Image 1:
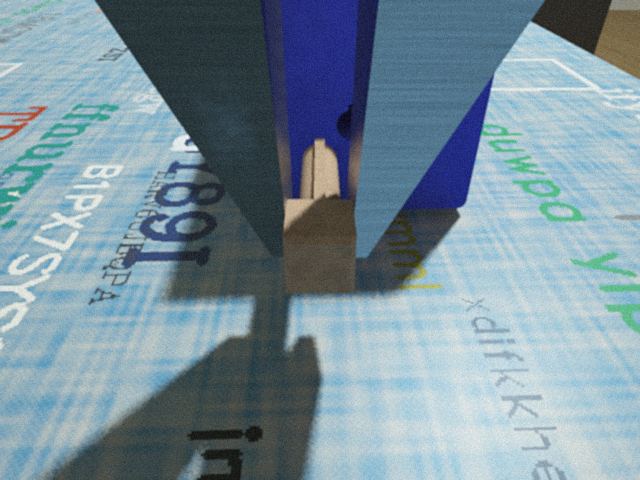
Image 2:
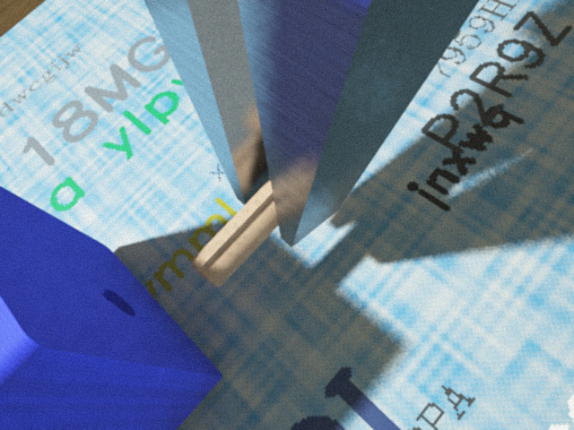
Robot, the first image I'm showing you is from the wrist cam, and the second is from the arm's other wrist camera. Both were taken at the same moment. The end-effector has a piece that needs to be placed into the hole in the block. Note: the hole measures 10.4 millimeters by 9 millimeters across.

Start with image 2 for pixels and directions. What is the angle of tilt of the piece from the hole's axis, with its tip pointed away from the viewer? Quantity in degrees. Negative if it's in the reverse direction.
4
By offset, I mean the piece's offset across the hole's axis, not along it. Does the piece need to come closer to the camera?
No.
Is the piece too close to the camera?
Yes.
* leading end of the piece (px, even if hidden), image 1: x=319, y=159
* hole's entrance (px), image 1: x=352, y=125
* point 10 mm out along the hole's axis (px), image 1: x=355, y=139
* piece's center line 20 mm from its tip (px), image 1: x=319, y=195
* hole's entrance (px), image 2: x=119, y=302
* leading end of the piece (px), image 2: x=205, y=274
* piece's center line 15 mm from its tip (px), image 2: x=251, y=226
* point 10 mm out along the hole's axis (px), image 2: x=152, y=269
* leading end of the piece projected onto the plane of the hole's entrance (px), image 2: x=149, y=333
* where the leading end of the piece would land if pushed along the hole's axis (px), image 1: x=317, y=131
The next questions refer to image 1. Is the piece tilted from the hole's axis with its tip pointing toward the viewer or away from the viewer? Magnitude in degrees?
away, 4°
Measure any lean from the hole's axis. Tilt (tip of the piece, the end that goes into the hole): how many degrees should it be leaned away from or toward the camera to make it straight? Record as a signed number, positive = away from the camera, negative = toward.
-4°
